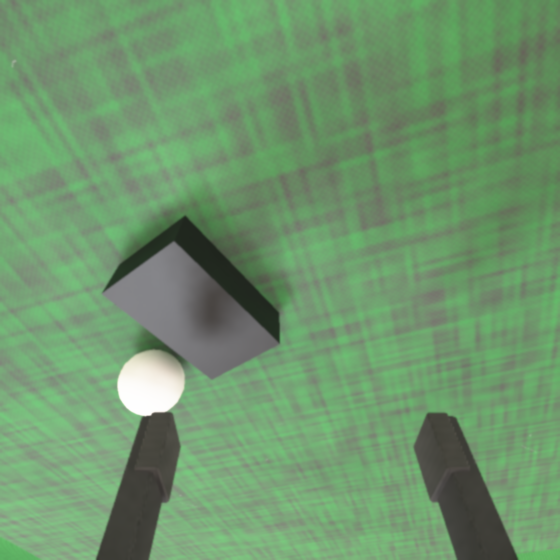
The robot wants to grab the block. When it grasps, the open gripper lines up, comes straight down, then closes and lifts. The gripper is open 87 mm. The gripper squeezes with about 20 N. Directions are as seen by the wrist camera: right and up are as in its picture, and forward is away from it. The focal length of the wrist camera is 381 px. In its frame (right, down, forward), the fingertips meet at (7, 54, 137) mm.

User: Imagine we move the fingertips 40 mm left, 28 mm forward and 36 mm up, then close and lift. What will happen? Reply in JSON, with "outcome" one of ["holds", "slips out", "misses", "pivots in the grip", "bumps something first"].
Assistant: {"outcome": "holds"}

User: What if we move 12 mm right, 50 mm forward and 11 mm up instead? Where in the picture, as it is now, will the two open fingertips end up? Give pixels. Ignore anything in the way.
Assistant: (229, 367) and (406, 368)

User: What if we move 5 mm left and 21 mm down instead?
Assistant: (163, 488) and (404, 488)
